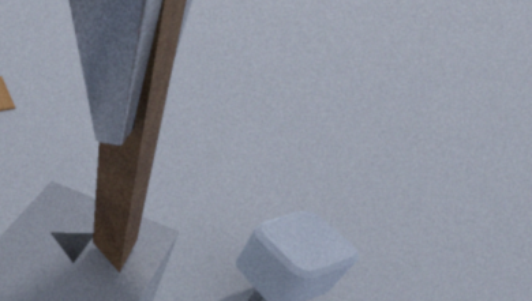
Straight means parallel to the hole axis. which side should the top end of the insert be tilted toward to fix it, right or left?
right

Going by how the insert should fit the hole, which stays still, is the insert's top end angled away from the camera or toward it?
The top end is angled 5 degrees toward the camera.

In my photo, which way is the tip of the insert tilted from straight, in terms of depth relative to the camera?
Away from the camera

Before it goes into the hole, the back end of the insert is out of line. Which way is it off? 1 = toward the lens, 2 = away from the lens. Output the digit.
1

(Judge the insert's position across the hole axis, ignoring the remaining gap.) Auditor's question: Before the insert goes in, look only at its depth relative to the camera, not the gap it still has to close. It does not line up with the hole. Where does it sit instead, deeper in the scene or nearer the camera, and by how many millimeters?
Nearer the camera, 2.7 mm

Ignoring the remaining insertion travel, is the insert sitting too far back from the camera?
No.

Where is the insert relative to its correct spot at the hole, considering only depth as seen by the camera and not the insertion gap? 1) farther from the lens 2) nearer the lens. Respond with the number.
2

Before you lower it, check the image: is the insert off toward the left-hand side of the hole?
No

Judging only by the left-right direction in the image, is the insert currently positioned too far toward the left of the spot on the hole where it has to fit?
No
